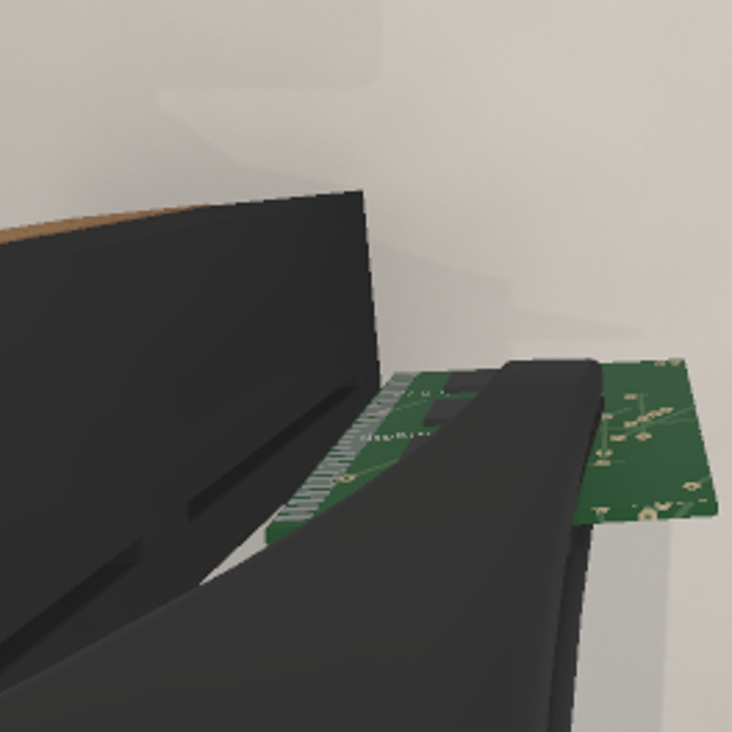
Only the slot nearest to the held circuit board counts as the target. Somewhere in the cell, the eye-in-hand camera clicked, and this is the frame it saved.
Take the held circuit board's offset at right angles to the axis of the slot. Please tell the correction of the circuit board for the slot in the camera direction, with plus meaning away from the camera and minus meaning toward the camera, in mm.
+9 mm

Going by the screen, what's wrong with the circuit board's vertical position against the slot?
It's low

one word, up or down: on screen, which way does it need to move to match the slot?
up

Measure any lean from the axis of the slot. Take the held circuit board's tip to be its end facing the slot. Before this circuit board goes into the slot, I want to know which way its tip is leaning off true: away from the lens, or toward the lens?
Toward the lens

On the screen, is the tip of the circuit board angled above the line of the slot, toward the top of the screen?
Yes
